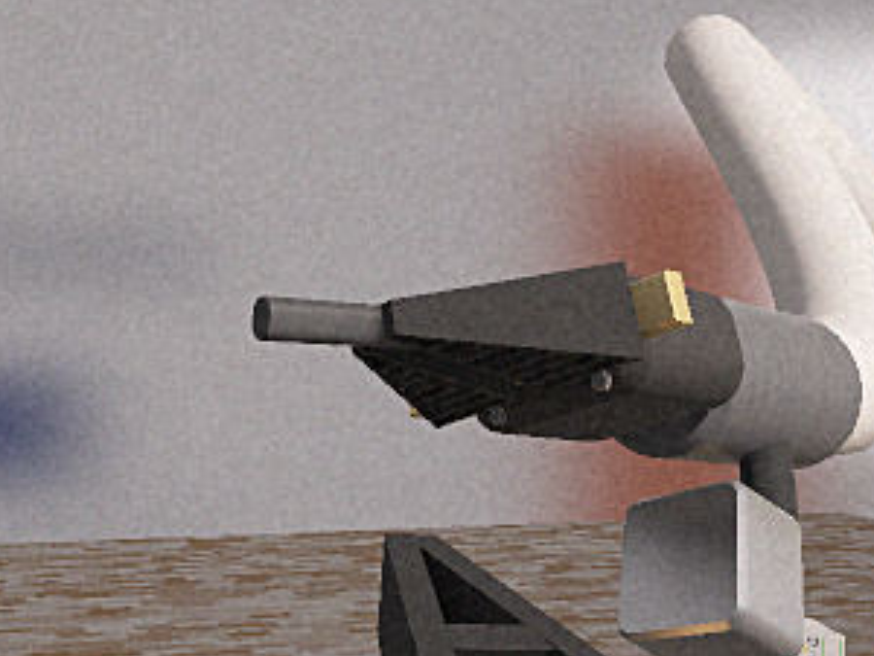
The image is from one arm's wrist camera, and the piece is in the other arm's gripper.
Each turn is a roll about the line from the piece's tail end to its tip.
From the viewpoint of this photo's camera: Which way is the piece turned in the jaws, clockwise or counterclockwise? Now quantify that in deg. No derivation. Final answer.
21° clockwise
